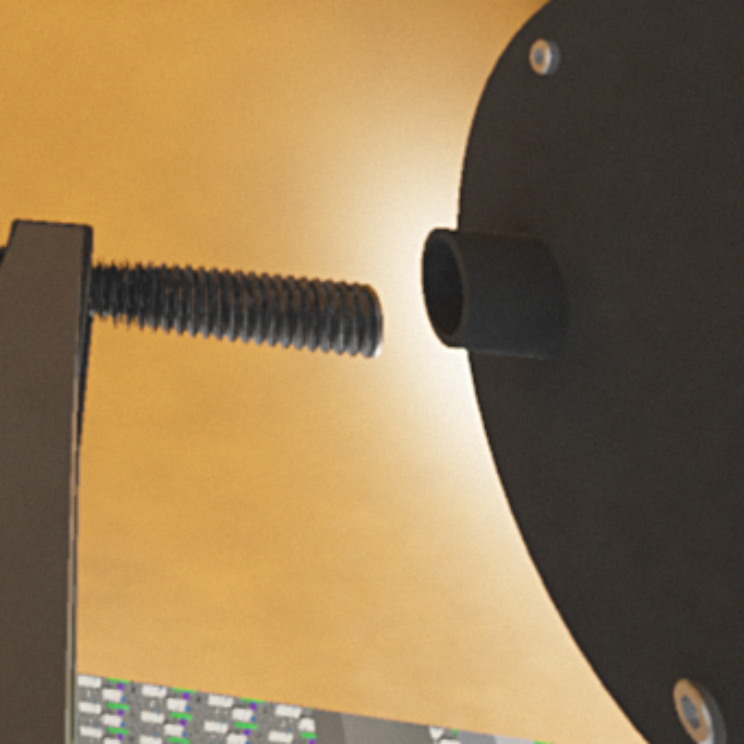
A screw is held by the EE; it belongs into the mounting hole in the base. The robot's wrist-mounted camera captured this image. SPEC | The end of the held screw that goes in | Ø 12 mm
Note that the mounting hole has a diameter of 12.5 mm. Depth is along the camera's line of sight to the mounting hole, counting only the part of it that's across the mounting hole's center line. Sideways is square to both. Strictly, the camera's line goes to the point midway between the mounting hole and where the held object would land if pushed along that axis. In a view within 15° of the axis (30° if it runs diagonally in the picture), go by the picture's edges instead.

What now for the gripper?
Swing the screw's rear end 3° away from the viewer, pivoting on its leading end. Shift the screw 6 mm toward the top of the picture and 25 mm toward the viewer. Then slide it straight in.
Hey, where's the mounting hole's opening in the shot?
(442, 285)
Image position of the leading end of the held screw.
(371, 320)
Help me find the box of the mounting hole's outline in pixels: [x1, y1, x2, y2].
[424, 238, 463, 336]
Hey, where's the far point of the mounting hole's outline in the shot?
(424, 285)
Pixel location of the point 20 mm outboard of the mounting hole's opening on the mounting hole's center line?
(292, 272)
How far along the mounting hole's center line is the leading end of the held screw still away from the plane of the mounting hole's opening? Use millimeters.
2 mm
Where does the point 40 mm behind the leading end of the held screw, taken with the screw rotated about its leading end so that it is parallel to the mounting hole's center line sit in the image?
(132, 296)
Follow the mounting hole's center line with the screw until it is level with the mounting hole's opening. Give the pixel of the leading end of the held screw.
(383, 321)
